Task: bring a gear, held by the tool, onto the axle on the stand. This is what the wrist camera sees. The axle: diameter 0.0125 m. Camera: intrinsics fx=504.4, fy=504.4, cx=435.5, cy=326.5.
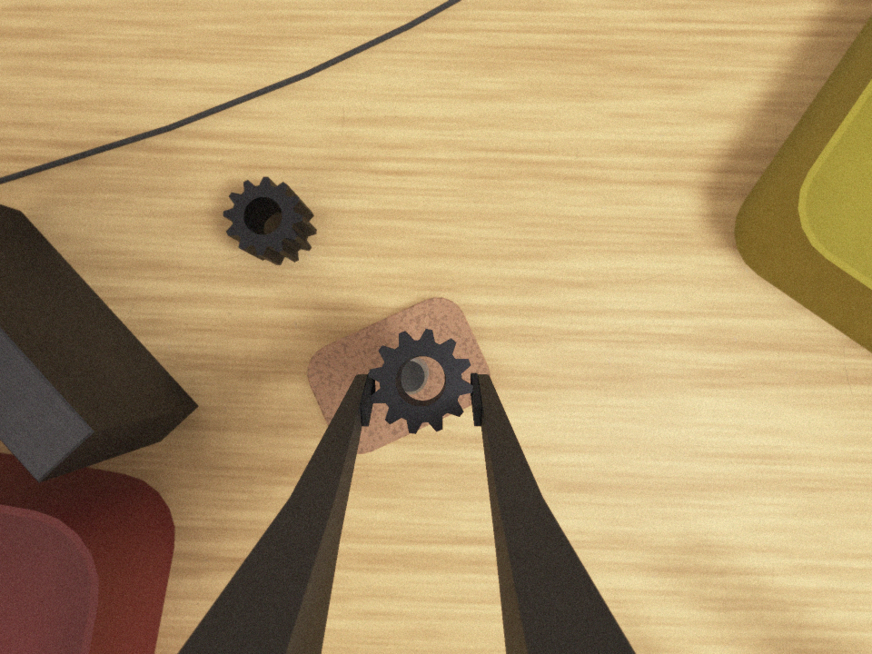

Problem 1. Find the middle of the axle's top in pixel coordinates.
(409, 376)

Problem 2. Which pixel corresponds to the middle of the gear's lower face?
(422, 378)

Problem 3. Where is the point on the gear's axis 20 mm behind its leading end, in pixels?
(421, 380)

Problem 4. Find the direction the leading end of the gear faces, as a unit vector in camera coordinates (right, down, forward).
[0.00, 0.07, 1.00]

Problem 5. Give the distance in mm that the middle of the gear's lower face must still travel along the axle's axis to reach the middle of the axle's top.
Unclear from nearly end-on: about 4 to 22 mm. A look from the side would settle it.

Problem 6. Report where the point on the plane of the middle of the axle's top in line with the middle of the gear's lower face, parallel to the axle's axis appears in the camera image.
(423, 377)

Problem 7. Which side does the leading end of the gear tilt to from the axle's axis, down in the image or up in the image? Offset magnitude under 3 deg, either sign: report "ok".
ok

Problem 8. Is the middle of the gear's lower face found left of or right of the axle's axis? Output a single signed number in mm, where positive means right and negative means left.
4.8

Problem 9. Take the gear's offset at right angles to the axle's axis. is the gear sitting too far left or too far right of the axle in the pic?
too far right
